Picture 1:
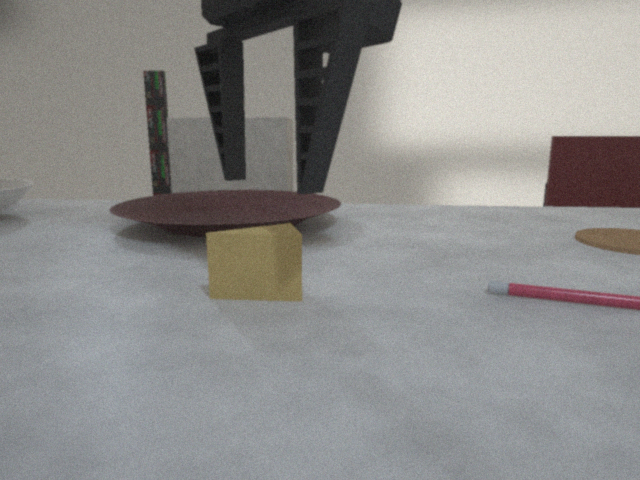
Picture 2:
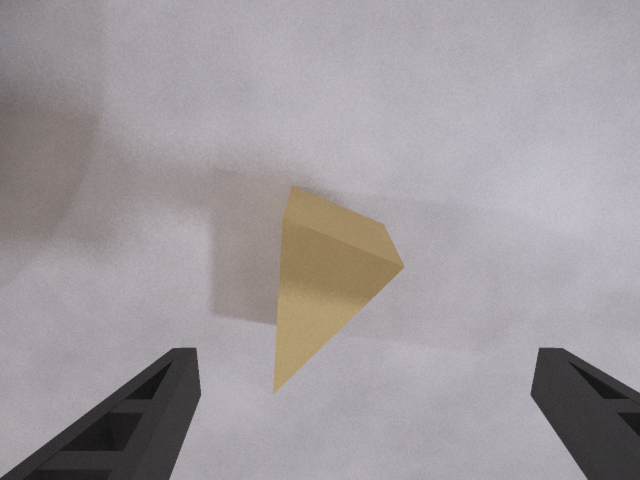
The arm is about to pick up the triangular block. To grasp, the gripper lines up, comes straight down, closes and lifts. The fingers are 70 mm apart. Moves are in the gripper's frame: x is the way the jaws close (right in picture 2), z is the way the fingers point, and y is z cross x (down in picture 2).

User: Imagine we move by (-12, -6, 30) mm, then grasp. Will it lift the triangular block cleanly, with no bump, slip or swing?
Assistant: Yes

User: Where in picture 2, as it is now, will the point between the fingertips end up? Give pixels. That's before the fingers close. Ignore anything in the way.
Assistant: (311, 285)

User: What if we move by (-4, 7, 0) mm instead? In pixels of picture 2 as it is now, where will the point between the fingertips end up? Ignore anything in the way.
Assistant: (348, 398)

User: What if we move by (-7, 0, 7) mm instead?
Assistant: (334, 351)
